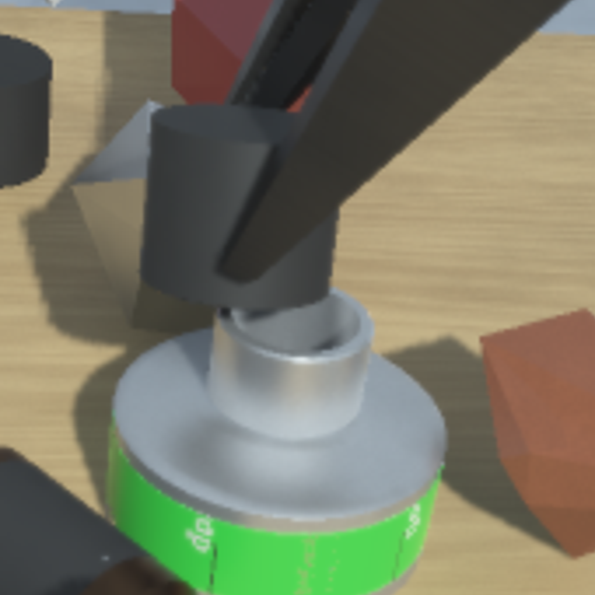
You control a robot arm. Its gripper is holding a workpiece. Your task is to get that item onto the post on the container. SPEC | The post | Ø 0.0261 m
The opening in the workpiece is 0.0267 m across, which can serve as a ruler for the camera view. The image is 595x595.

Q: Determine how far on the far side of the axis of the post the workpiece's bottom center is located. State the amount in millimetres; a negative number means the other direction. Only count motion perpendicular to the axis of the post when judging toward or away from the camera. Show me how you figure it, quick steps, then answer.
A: Bottom at (234, 281), post at (296, 315)
Gap along the axis ≈ 5.6 mm
Pushed straight on, it lands at (230, 312)
Its miss has a component of 5.1 px to the near side
Scale that way ≈ 3.17 px/mm
Offset = 5.1 / 3.17 = 1.6 mm
Answer: -1.6
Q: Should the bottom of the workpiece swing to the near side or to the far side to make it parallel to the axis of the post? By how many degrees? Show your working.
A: If it were straight, the workpiece would be seen about 60° from end-on
It's seen about 74° from end-on
Its top leans 74 - 60 = 14° to the far side, so its bottom points to the near side
Answer: 14° to the far side
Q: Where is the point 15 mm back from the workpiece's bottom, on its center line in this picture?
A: (243, 189)
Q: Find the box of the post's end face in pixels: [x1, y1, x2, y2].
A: [220, 276, 371, 357]
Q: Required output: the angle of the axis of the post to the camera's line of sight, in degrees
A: 59
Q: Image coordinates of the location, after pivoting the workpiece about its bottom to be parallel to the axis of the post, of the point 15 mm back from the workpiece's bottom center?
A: (245, 198)
